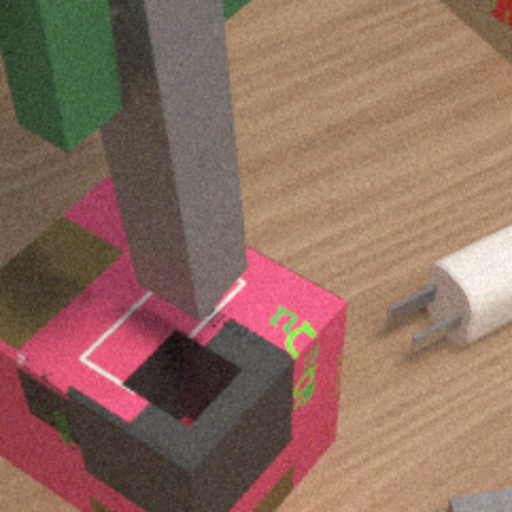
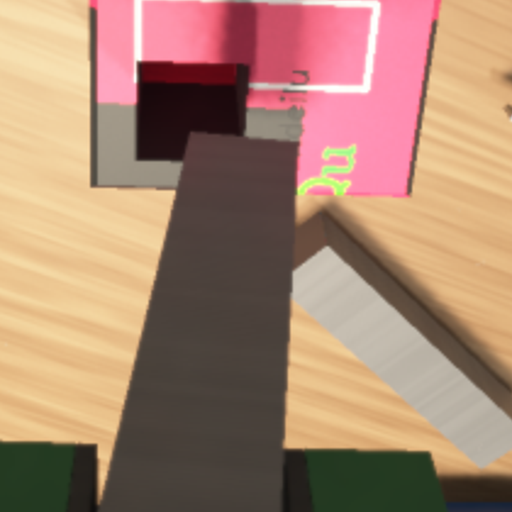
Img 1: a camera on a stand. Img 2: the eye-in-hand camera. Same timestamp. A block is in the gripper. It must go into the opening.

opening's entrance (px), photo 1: [182, 377]
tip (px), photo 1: [193, 276]
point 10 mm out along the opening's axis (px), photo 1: [179, 350]
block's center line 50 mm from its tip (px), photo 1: [165, 115]
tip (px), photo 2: [241, 182]
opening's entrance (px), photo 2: [191, 113]
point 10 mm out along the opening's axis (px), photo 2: [191, 138]
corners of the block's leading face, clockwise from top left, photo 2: [190, 131], [299, 141], [290, 232], [186, 222]
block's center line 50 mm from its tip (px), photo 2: [210, 403]
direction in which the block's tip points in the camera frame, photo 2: [0.11, -0.48, 0.87]
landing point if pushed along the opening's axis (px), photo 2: [234, 109]
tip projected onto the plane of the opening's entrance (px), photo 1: [199, 353]
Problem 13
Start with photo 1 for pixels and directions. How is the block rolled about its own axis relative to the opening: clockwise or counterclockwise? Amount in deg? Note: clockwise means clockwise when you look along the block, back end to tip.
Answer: 0°
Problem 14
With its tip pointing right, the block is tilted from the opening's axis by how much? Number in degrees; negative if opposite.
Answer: 3
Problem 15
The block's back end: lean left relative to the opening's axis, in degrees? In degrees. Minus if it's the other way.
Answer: 3
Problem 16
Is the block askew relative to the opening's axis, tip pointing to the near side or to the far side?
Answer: far side
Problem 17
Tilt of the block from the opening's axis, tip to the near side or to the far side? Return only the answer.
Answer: far side
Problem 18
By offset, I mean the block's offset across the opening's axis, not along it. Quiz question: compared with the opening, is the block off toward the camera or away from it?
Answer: Away from it
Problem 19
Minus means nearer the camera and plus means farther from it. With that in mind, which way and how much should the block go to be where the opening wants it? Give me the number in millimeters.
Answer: -6.6 mm
